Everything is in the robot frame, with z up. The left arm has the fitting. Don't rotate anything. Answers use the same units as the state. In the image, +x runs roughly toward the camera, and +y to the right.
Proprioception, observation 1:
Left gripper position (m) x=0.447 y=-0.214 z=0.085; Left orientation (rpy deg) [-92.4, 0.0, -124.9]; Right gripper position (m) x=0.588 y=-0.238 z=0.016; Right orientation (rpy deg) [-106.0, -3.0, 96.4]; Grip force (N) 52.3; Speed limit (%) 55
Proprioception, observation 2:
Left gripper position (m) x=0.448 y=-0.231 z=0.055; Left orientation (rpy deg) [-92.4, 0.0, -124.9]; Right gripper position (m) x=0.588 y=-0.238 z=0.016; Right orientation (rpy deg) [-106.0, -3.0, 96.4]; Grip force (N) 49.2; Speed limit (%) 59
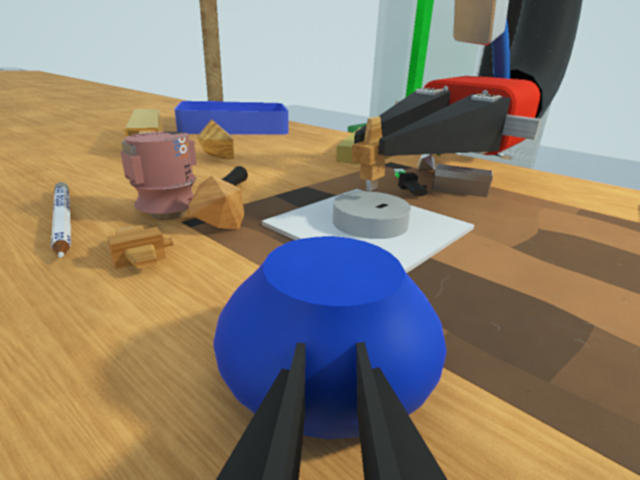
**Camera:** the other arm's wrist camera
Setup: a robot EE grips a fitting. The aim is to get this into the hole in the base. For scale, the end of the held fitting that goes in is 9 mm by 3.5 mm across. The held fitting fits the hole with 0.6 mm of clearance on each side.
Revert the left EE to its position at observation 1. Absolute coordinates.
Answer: x=0.447 y=-0.214 z=0.085
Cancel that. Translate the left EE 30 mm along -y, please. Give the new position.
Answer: x=0.448 y=-0.261 z=0.055
